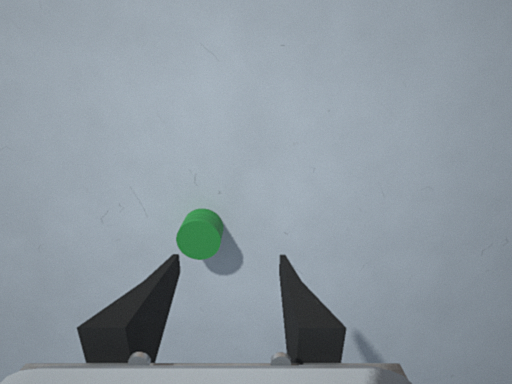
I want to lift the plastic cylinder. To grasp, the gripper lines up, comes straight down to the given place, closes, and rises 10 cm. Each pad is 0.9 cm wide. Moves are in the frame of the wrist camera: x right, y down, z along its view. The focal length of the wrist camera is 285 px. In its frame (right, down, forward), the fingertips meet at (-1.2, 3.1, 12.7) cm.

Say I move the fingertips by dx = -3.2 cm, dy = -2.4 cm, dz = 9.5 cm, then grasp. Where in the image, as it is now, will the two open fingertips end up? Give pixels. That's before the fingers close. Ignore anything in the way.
(171, 201) and (228, 202)

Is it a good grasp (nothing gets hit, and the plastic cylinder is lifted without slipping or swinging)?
No

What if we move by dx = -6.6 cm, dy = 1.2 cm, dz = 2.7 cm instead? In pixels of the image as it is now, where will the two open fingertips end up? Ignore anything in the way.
(70, 273) and (153, 273)

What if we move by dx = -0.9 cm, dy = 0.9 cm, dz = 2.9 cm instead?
(177, 265) and (258, 265)

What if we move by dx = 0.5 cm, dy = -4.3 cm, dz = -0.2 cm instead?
(191, 163) and (291, 164)

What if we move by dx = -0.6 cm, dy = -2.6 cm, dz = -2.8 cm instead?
(139, 206) and (267, 206)

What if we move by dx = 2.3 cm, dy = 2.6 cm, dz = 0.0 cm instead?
(232, 322) and (331, 322)

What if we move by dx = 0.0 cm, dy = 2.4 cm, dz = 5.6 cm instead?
(203, 279) and (272, 279)

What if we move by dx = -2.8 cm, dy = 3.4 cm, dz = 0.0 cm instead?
(116, 339) and (216, 339)
